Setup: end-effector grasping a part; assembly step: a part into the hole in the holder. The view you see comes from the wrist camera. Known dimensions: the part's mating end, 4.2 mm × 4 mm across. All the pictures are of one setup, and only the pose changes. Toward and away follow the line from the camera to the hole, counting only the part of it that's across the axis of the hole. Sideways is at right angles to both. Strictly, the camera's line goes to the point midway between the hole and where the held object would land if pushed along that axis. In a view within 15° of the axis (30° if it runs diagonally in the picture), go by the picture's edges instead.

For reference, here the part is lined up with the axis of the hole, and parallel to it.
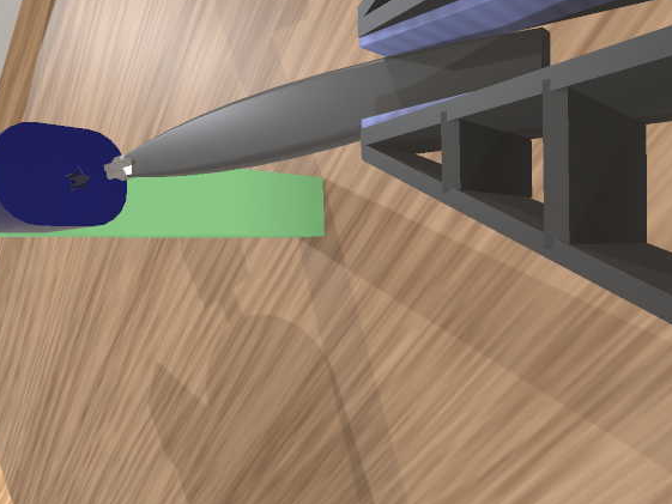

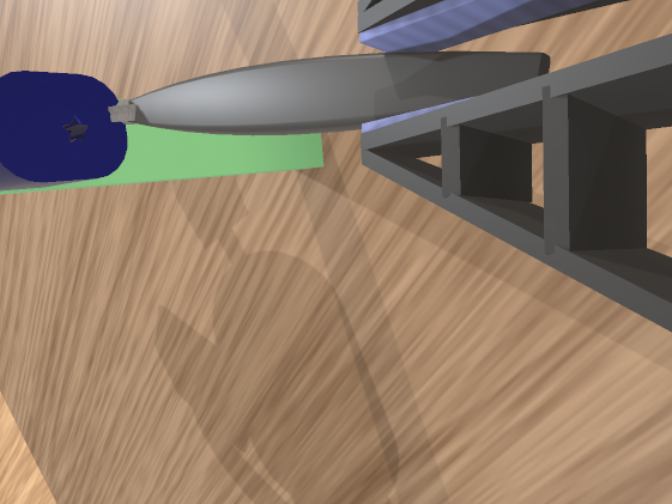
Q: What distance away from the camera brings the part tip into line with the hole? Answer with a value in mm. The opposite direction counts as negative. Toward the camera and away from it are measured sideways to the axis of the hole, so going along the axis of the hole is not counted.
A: -3.6

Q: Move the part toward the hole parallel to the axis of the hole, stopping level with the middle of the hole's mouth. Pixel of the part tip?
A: (91, 120)

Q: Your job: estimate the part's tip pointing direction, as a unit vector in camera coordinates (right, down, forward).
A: [-0.68, -0.17, 0.71]

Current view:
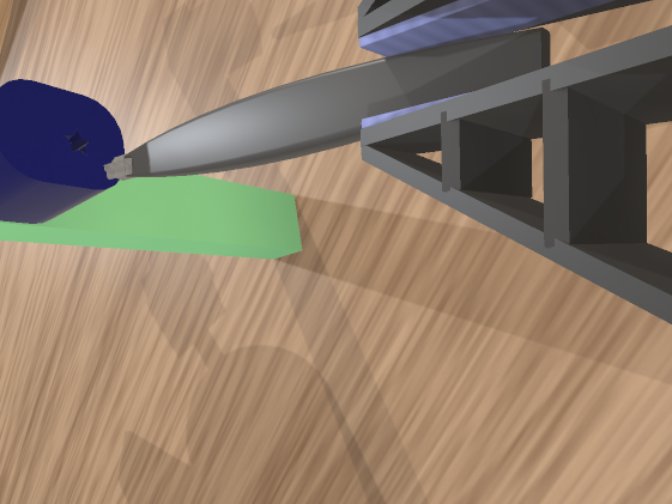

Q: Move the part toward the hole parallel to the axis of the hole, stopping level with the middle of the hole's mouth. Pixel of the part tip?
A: (85, 185)

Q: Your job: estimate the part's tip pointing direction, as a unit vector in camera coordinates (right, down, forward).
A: [-0.69, -0.01, 0.72]

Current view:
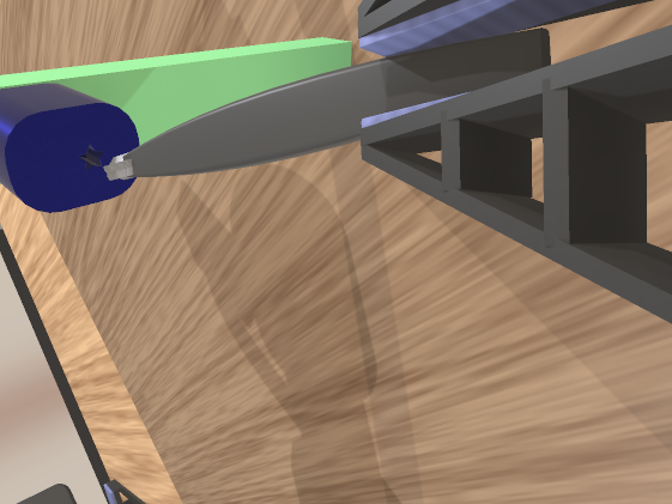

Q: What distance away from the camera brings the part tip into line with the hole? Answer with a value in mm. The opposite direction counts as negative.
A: 1.6

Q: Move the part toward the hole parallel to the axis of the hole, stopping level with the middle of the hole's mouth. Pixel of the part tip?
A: (83, 156)

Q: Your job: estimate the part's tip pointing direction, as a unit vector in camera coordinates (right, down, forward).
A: [-0.69, -0.01, 0.72]

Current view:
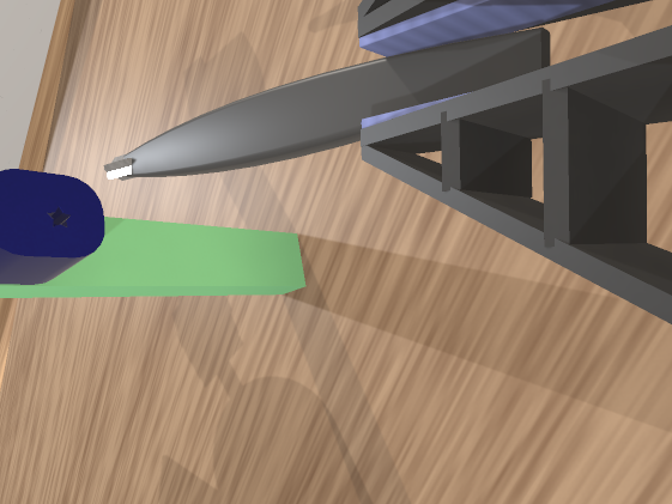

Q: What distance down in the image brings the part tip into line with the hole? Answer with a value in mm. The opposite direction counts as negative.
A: -1.6

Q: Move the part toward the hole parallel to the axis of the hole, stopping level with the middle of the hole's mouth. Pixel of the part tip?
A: (50, 222)

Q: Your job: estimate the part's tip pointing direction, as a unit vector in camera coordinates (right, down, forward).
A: [-0.69, -0.01, 0.72]

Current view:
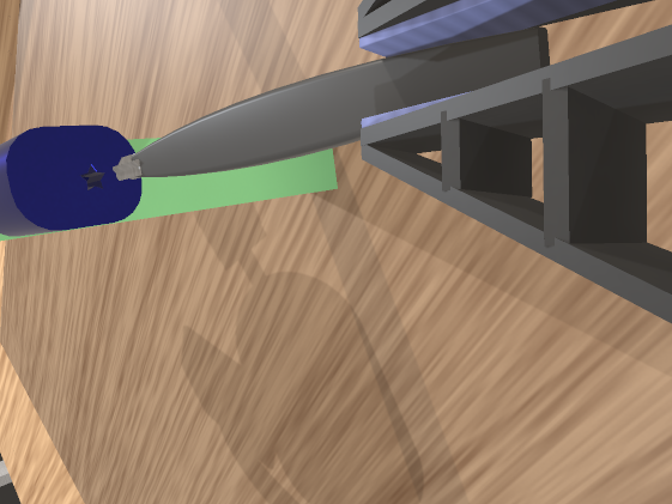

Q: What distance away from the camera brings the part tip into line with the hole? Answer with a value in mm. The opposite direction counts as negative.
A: 0.0

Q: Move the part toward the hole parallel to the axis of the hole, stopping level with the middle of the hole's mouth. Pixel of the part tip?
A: (94, 178)

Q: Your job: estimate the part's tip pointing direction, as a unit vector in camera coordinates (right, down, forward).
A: [-0.67, -0.01, 0.74]

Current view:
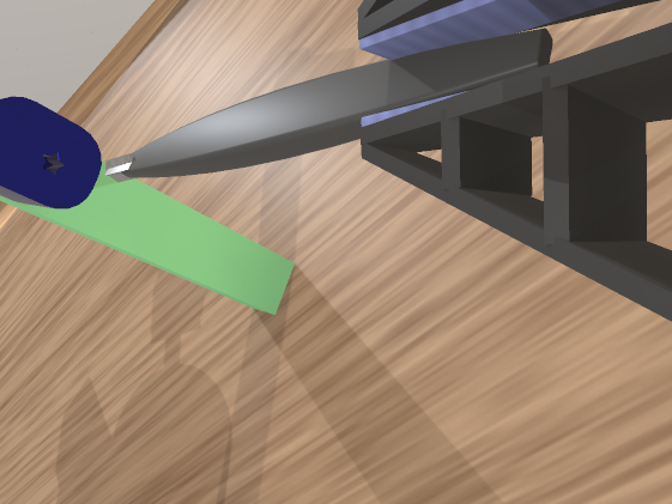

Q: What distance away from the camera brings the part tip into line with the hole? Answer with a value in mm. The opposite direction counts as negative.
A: -0.2

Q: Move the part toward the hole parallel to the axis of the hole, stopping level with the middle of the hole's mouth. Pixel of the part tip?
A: (54, 170)

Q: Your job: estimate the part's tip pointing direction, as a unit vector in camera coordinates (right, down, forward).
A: [-0.69, -0.01, 0.72]
